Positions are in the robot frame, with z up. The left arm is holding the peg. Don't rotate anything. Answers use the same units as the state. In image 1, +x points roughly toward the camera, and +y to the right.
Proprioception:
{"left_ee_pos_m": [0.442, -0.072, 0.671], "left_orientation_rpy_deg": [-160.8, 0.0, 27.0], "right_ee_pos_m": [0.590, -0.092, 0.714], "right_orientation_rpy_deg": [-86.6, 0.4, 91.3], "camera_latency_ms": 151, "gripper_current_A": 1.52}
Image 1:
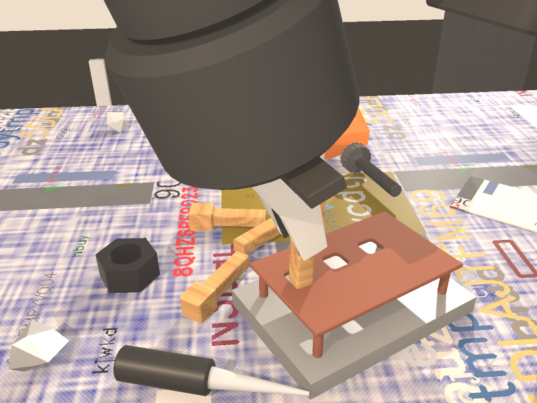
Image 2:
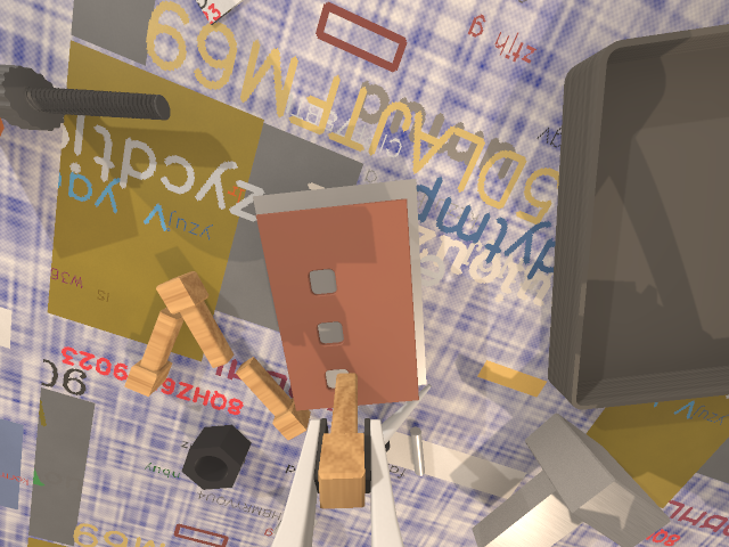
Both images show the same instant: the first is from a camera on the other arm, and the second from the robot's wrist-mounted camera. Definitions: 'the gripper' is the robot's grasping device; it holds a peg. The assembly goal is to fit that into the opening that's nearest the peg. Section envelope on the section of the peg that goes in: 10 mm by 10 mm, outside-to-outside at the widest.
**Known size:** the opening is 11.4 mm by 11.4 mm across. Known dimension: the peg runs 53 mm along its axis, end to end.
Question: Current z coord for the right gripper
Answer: 0.714 m
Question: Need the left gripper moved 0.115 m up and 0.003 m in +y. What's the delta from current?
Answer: [0.000, 0.003, 0.115]
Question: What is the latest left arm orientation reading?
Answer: [-160.8, 0.0, 27.0]
